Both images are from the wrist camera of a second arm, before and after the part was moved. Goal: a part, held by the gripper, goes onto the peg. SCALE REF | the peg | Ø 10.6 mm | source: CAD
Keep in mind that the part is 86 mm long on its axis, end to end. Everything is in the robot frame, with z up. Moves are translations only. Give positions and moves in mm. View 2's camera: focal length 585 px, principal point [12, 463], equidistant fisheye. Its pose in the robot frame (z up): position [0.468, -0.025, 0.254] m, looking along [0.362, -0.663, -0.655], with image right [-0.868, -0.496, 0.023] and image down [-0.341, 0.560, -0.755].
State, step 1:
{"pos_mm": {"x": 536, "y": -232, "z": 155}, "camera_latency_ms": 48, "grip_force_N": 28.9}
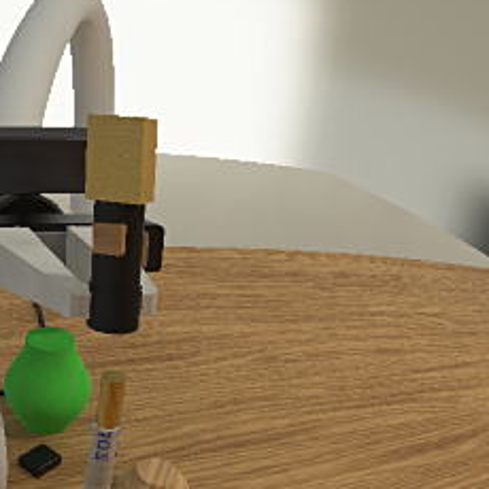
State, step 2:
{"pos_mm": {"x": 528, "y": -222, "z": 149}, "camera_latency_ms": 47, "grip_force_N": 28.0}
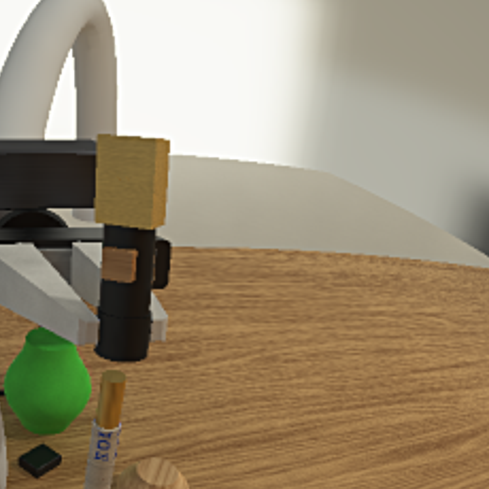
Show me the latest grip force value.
28.0 N
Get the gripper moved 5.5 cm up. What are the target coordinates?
{"x": 528, "y": -222, "z": 204}
